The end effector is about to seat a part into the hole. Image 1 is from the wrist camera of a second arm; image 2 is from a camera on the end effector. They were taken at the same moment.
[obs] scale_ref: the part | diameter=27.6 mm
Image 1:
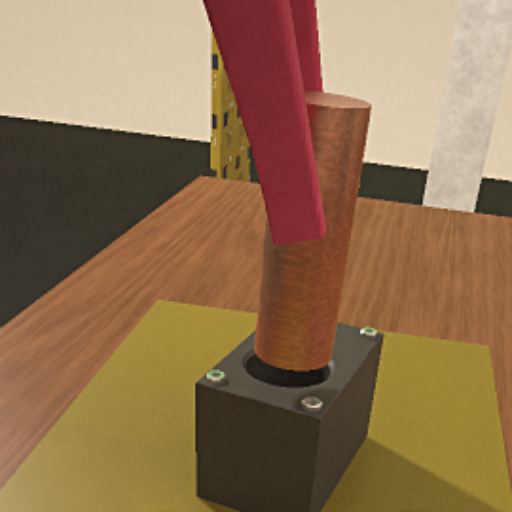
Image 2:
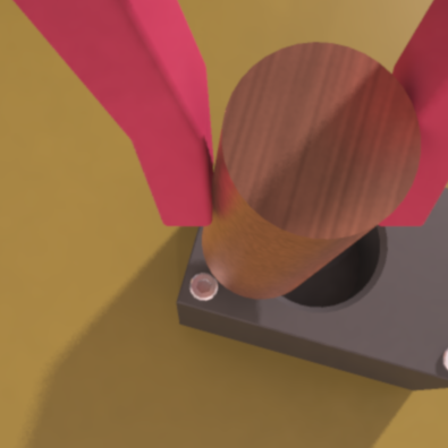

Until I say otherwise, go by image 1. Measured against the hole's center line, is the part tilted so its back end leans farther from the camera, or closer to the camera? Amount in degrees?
1° farther
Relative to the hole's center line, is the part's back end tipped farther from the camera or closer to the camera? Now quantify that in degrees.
1° farther
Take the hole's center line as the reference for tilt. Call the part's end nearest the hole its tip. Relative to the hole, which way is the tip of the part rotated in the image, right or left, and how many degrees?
Left, 2 degrees
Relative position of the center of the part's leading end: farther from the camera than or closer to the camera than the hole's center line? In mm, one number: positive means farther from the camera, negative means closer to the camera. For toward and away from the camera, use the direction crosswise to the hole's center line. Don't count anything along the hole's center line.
-16.0
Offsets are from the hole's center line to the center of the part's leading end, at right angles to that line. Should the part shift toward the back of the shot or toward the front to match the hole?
Toward the back
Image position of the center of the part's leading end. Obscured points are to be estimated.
x=293, y=352
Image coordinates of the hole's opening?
x=288, y=364
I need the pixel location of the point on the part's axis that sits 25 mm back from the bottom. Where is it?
x=301, y=284
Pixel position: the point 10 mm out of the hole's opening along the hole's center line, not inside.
x=290, y=340
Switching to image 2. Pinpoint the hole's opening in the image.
x=318, y=242
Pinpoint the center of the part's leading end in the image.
x=260, y=241
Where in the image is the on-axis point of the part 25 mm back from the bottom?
x=273, y=220
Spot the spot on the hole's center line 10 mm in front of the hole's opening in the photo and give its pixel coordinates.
x=324, y=234
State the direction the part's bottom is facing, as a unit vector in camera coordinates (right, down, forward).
[-0.11, 0.09, 0.99]
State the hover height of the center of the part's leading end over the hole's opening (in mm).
13.2
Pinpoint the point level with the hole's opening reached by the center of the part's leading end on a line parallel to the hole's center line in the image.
x=256, y=251
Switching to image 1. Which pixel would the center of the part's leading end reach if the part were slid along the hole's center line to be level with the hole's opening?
x=290, y=384
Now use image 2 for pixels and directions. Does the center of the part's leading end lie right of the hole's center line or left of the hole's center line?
left
